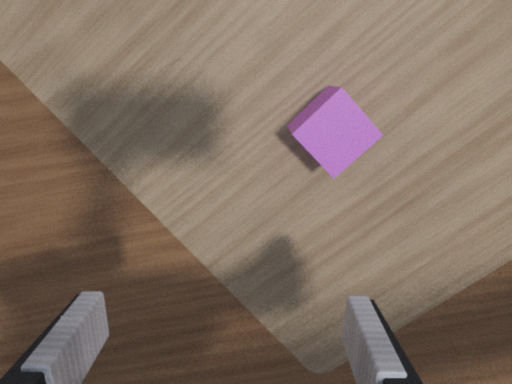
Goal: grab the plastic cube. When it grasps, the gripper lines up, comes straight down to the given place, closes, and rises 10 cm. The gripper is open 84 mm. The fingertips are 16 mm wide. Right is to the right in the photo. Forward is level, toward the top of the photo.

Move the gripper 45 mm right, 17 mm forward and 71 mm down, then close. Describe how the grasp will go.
The fingers miss it, and close on air.

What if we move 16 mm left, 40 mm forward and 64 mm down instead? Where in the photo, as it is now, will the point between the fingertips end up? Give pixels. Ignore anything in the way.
(201, 163)

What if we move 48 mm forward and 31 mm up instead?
(207, 228)

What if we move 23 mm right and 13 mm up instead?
(293, 343)
